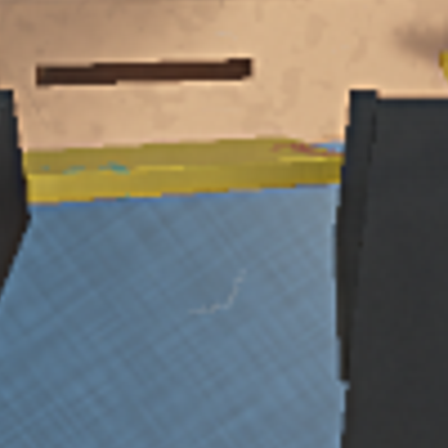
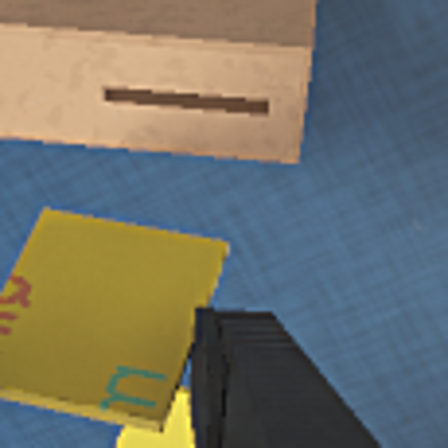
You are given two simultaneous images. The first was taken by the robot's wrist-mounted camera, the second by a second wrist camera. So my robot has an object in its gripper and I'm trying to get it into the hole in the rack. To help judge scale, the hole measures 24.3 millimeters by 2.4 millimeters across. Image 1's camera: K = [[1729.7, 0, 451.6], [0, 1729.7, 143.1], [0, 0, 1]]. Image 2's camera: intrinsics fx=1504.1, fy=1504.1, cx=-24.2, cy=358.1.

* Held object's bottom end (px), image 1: x=154, y=155
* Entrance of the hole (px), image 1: x=145, y=72
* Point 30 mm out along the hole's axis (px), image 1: x=131, y=133
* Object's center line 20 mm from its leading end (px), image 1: x=176, y=169
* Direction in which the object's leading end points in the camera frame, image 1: [-0.26, -0.05, 0.97]
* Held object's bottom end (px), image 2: x=135, y=230
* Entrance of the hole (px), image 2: x=185, y=100
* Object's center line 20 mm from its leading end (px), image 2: x=89, y=335
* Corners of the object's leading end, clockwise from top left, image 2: x=44, y=207, x=228, y=240, x=227, y=253, x=45, y=219
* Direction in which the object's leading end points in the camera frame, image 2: [0.34, -0.68, 0.65]
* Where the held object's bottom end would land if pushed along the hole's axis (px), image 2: x=167, y=99
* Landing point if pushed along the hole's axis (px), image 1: x=168, y=71
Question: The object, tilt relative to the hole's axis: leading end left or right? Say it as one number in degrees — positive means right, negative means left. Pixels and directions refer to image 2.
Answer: 6.3
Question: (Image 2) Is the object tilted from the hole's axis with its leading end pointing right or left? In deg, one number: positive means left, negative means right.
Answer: -6.3
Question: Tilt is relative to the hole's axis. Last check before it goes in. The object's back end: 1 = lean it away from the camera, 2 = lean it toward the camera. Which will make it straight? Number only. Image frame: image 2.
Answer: 2
